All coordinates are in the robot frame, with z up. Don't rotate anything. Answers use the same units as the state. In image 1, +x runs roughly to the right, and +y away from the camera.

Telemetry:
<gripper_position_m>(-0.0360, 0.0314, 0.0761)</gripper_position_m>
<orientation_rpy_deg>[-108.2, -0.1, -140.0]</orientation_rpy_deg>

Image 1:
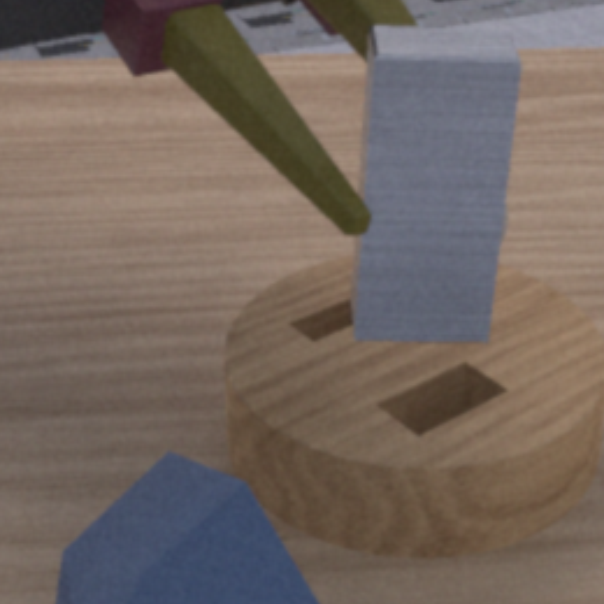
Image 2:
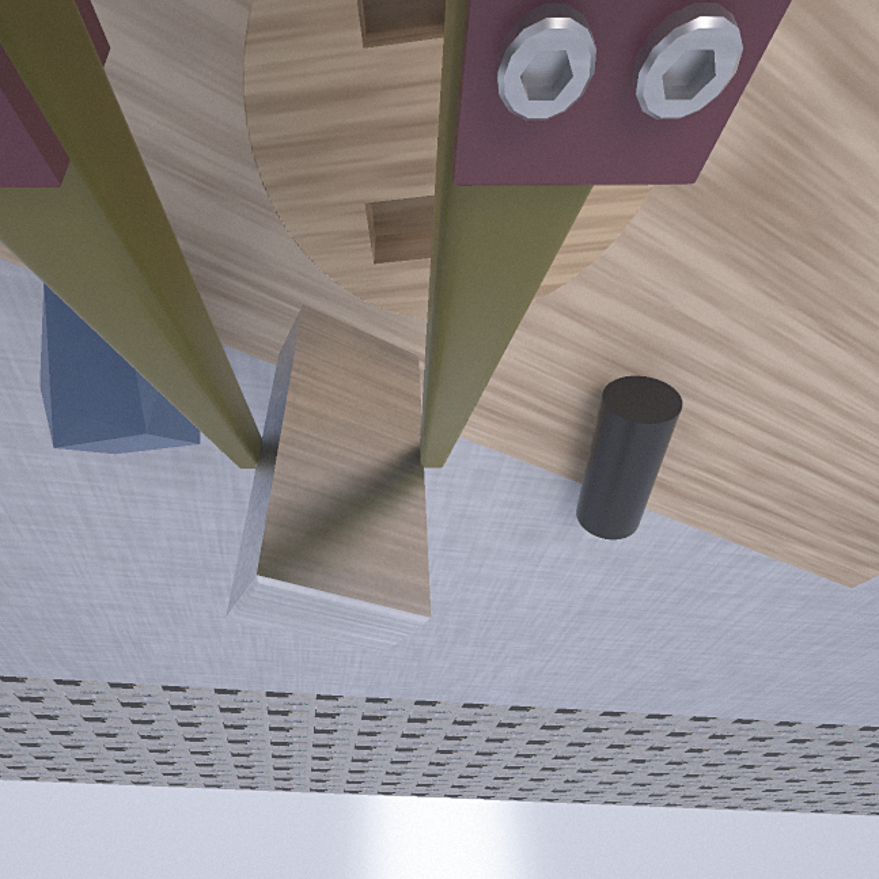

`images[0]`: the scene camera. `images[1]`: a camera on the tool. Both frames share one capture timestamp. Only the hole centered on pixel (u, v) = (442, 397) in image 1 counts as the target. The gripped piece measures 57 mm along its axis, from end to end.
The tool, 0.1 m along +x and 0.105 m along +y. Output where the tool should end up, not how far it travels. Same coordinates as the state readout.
(0.0640, 0.1364, 0.0761)
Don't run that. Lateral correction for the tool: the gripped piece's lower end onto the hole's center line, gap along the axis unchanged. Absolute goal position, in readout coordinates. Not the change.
(-0.0315, 0.0507, 0.0761)
